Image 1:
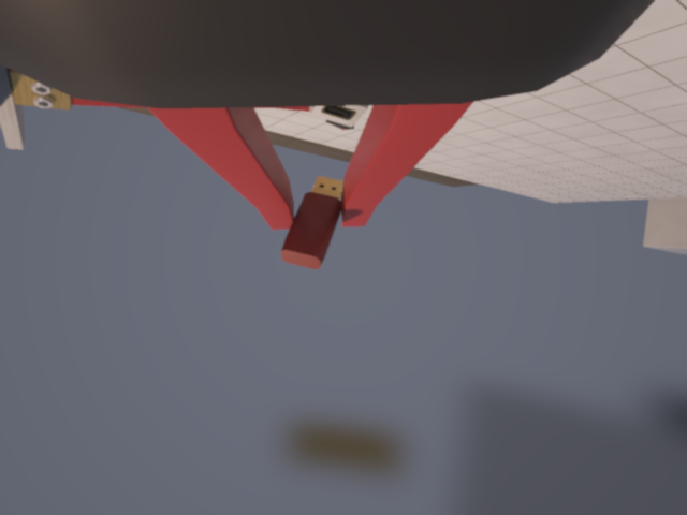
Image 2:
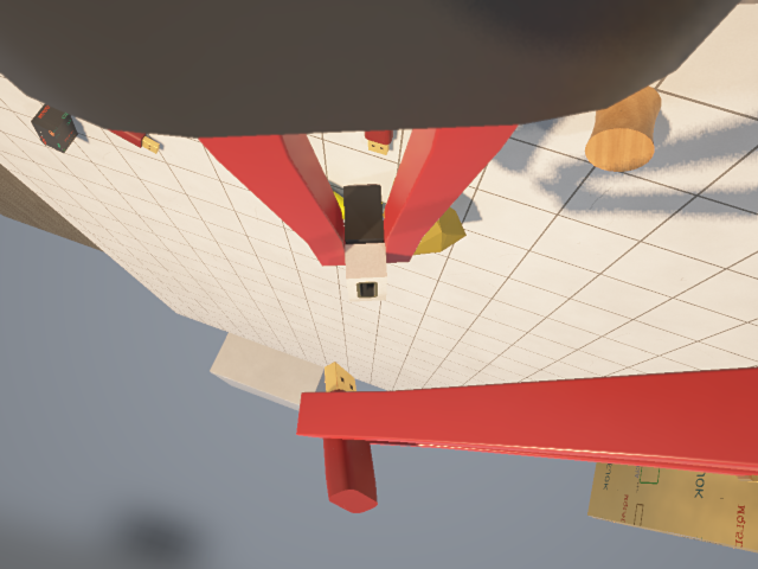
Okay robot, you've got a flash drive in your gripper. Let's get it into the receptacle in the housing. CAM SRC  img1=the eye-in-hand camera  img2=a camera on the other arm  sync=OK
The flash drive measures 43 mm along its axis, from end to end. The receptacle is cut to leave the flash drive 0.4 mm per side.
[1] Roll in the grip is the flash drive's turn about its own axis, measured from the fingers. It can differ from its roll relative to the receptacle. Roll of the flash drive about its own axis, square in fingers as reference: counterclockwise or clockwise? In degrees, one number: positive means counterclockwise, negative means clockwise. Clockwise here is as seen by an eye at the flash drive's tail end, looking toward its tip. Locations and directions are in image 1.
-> -1
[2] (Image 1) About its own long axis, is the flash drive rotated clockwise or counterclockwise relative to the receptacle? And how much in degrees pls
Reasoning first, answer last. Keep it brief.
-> Across its tip, its midline runs from [317, 179] to [344, 184]
Matched to the receptacle, that would run from [319, 174] to [342, 189]
So it's rolled about 28° counterclockwise
=> counterclockwise, 28°
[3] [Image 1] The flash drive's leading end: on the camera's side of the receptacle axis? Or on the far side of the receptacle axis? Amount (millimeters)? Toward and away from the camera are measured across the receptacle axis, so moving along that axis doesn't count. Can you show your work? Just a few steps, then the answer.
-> Image 1: tip at [331, 181], receptacle at [338, 111]
Image 2: tip at [339, 372], receptacle at [367, 290]
Let g be the gap along the axis, d the offset away from image 1's camera, and s the offset to the right in image 1
s ≈ -5.5 mm
In image 1 it looks 28.5 mm out along the axis: 0.79 g + 0.62 d + 0.01 s = 28.5
In image 2 it looks -10.6 mm across the axis (right is positive): -0.86 d + 0.51 s = -10.6
Solving: g = 29.0 mm, d = 9.1 mm
=> far side, 9.1 mm
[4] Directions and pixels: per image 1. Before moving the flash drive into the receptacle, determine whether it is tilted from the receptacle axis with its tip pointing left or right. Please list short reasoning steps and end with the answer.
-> Tip at [331, 181]
30 mm back along its center line: [310, 233]
If it were straight, that would be at [335, 246]
The difference has a component of 22.7 px left
At about 2.49 px/mm, that's 22.7 / 2.49 = 9.1 mm
Its tail end leans asin(9.1 / 30) = 18° that way, so its tip points right
=> right
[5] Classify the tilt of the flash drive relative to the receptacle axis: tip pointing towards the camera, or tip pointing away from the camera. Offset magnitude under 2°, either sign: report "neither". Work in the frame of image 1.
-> away
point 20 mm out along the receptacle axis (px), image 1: [341, 151]
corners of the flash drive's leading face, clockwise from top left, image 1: [317, 175], [344, 181], [344, 188], [318, 182]
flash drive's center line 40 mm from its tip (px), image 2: [352, 490]
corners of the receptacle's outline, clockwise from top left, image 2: [359, 283], [374, 282], [374, 296], [360, 297]
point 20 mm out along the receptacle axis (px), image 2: [369, 344]
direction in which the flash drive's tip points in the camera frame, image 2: [-0.15, -0.67, 0.73]
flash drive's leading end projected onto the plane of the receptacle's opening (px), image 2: [337, 291]
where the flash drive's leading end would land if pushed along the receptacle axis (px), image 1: [327, 125]
